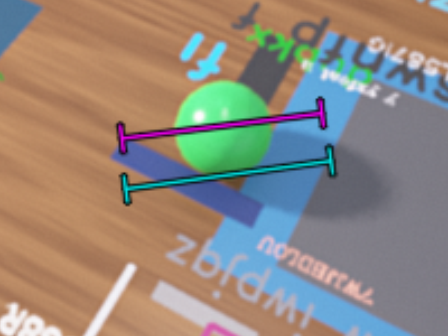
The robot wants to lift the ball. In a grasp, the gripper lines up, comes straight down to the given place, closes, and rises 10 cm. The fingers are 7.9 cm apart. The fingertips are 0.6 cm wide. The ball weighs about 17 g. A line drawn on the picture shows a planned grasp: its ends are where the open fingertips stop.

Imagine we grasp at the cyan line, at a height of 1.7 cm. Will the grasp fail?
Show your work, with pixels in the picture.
Open fingertips: (125, 189) and (331, 161)
Way in: clear.
The fingers overlap it by 1.1 cm from their tips.
They only catch its edge, so the first finger pushes it aside.
Answer: Yes
